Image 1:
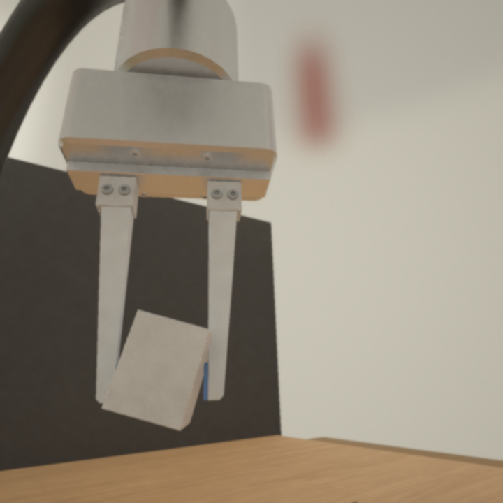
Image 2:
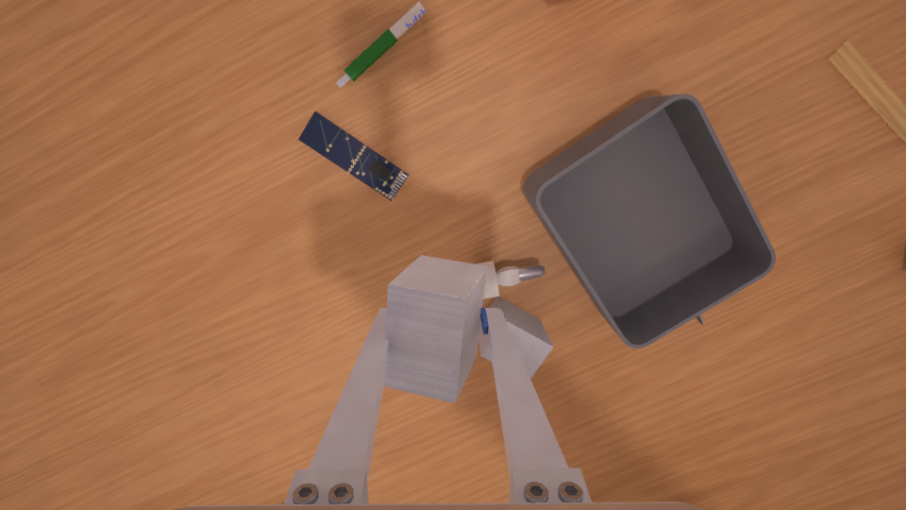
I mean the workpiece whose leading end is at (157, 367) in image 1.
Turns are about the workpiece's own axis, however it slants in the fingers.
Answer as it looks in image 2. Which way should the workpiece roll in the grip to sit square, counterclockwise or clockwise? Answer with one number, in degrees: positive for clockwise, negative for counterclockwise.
-16.2
